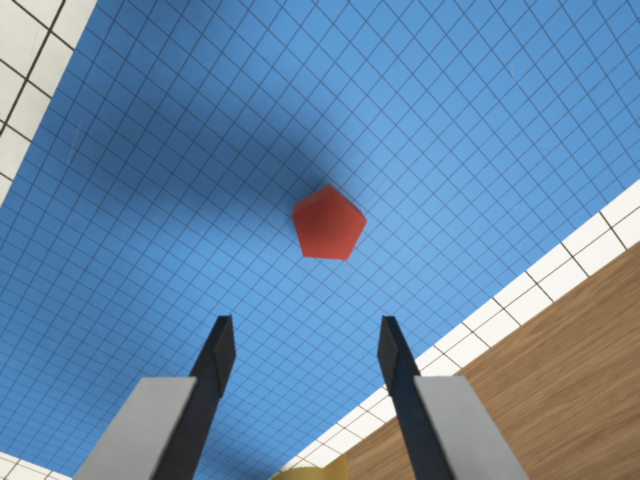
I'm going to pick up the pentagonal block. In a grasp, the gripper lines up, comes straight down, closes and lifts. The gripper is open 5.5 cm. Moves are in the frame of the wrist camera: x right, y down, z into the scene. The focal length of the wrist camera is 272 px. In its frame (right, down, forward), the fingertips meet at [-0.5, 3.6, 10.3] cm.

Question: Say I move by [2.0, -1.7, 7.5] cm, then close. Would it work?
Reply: No
